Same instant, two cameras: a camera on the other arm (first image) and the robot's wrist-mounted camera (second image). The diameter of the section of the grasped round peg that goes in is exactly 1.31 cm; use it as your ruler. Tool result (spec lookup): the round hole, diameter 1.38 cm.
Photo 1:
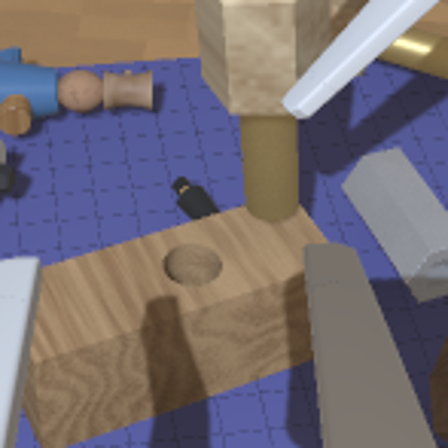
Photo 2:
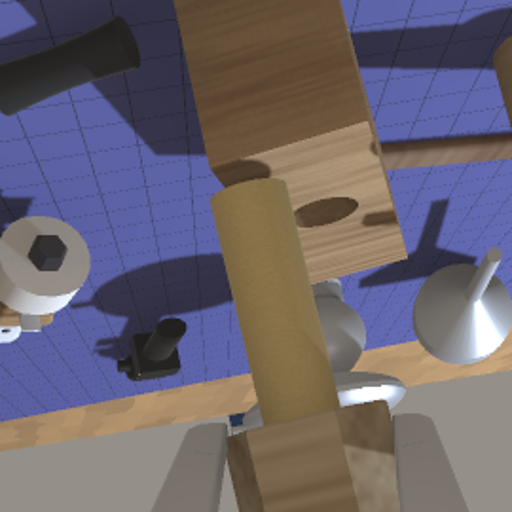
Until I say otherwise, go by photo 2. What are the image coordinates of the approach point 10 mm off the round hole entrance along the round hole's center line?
(334, 261)

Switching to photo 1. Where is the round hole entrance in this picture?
(192, 264)

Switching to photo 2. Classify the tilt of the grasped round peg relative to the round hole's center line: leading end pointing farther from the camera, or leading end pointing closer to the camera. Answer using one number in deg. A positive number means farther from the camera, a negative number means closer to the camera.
-6.6

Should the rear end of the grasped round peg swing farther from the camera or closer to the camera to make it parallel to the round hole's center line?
closer

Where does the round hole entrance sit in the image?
(323, 212)

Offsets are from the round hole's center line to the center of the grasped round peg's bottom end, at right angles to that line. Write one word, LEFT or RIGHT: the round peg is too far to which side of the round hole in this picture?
LEFT

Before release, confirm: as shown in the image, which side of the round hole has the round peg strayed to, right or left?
Left

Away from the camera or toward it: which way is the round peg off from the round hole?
toward

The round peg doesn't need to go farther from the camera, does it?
Yes, it does.

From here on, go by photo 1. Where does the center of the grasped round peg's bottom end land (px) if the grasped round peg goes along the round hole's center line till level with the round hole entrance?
(271, 209)

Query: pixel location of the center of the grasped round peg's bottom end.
(271, 201)

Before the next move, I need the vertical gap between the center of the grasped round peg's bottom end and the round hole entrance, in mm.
2.7

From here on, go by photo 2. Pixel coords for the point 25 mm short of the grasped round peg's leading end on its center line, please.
(283, 337)

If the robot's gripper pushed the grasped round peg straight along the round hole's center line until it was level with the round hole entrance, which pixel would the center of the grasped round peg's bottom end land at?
(244, 178)

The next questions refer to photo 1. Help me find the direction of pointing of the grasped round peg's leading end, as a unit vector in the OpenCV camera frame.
[0.10, 0.67, 0.73]

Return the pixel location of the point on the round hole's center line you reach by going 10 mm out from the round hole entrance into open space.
(193, 233)

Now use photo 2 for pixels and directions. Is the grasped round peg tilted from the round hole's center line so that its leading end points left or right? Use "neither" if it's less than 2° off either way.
neither

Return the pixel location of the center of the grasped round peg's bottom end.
(248, 192)

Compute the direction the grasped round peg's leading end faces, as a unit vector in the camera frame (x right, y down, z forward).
[-0.23, -0.97, 0.05]

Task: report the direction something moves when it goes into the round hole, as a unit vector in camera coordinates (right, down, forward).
[-0.21, -0.96, 0.16]

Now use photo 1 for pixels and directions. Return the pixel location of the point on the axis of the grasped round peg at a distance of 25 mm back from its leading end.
(268, 125)
